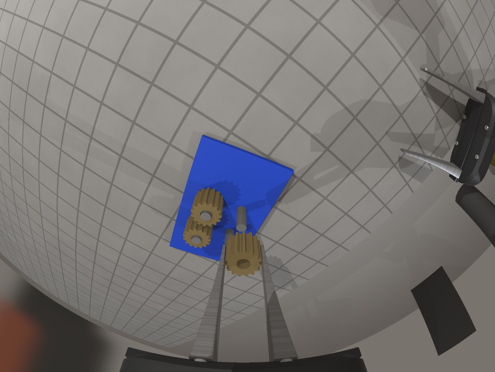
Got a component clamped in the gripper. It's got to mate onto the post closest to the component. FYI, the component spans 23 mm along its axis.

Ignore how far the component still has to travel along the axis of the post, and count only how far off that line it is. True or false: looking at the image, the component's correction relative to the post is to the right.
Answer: False
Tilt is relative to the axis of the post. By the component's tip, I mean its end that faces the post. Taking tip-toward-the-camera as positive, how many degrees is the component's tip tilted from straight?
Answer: -9.9 degrees
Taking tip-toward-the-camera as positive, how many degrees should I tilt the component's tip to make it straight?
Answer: 9.9 degrees
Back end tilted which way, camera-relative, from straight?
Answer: Toward the camera.
